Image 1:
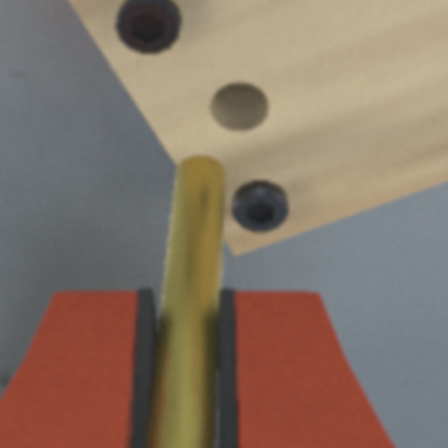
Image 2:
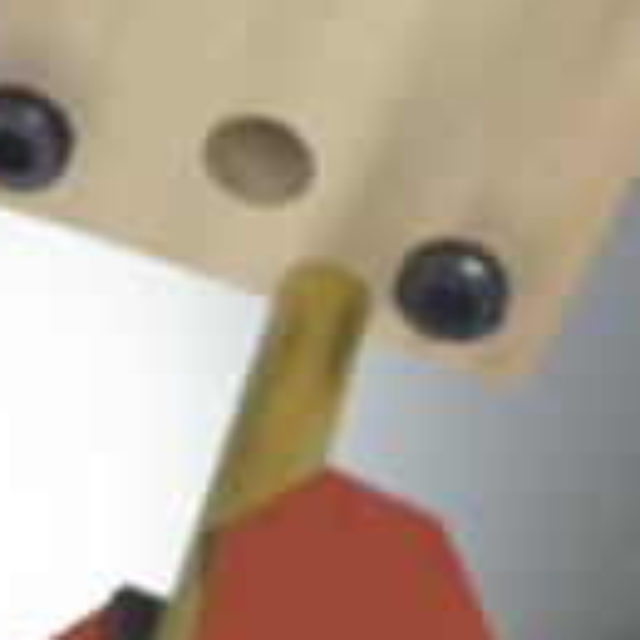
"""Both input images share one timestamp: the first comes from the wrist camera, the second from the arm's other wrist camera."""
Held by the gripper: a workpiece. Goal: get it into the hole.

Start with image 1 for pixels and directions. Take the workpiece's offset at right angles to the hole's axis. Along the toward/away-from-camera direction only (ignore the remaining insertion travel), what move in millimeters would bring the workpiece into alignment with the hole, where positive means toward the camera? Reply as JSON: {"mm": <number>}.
{"mm": 8.1}

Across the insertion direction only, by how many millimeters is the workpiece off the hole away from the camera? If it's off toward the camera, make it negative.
+8.1 mm

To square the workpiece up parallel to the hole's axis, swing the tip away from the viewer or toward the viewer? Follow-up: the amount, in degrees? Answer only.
0°

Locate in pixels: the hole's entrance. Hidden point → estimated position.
(239,107)

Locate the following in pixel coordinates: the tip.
(200,175)

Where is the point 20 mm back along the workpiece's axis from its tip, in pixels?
(189,318)

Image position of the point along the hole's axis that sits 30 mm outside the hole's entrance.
(234,341)

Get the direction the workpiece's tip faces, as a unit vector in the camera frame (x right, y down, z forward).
[0.04, -0.68, 0.73]

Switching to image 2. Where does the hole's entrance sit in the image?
(258,161)

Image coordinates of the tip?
(324,297)

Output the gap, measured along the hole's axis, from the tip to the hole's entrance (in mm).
0.2 mm

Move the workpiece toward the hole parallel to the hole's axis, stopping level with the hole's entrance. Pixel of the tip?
(325,295)

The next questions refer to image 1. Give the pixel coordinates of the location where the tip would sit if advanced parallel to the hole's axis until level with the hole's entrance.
(200,174)

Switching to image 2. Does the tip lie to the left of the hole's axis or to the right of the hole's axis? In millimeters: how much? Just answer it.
right, 5.4 mm
